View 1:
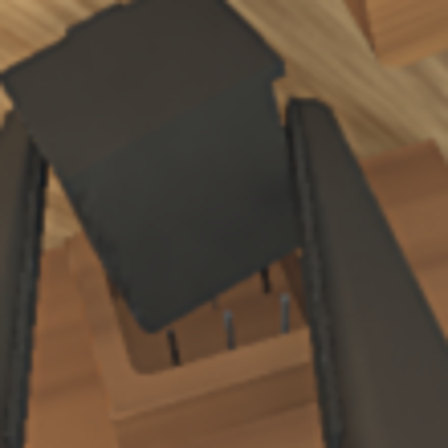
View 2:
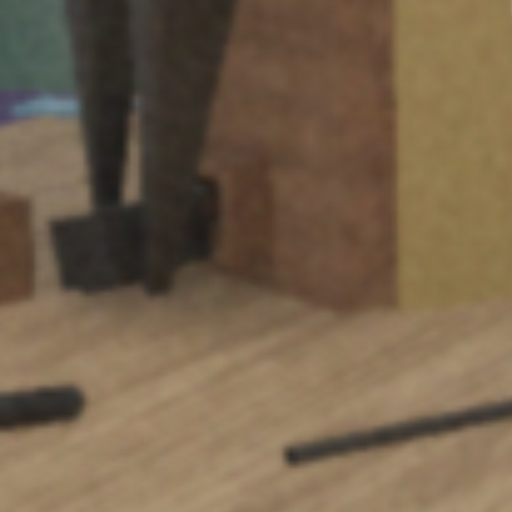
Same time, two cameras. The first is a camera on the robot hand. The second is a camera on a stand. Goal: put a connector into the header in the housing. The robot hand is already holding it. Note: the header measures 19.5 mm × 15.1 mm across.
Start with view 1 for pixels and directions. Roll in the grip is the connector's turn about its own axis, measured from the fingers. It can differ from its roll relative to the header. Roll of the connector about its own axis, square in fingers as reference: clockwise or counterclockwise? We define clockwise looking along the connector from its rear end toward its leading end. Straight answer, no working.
counterclockwise
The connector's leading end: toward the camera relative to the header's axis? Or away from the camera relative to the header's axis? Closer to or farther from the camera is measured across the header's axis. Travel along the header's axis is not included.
away
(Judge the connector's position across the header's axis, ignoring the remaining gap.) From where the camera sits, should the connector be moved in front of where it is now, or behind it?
in front
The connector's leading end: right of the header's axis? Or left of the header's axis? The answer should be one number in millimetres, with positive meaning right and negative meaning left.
-1
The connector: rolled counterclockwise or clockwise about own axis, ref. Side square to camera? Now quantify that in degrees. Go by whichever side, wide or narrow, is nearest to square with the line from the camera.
counterclockwise, 12°
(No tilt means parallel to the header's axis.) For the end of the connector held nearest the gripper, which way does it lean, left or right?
left
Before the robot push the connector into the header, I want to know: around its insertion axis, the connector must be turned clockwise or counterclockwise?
Clockwise
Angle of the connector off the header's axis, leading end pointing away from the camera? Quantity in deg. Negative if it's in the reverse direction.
-3
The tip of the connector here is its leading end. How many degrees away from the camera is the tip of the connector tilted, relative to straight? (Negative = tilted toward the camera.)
-3°
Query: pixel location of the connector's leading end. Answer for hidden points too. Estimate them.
(196, 239)
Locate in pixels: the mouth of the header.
(207, 285)
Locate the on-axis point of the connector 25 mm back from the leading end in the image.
(134, 70)
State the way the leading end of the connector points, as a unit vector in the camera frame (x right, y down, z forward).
[0.25, 0.67, 0.70]
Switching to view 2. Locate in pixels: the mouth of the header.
(198, 209)
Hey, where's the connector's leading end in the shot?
(183, 227)
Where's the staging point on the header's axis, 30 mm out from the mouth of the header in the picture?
(68, 225)
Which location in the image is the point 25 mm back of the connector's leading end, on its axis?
(82, 252)
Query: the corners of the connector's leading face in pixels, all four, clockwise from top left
(151, 196), (200, 188), (215, 258), (165, 264)
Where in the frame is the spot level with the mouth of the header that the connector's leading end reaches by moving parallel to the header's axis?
(199, 225)
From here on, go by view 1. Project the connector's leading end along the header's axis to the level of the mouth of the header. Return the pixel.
(198, 259)
